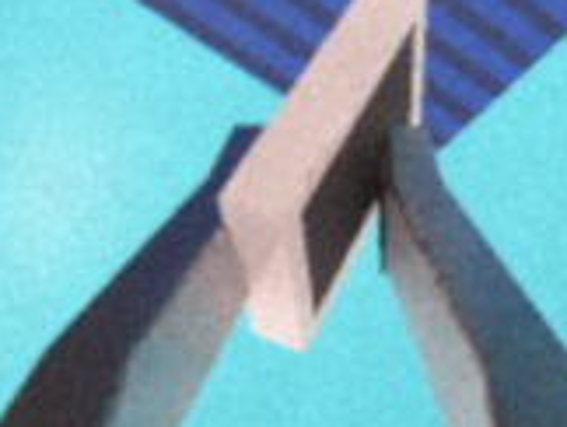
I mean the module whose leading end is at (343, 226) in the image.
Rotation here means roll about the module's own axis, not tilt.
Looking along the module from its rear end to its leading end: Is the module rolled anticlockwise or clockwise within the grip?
clockwise

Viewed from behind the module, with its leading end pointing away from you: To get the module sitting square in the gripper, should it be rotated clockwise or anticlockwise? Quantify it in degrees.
23° anticlockwise
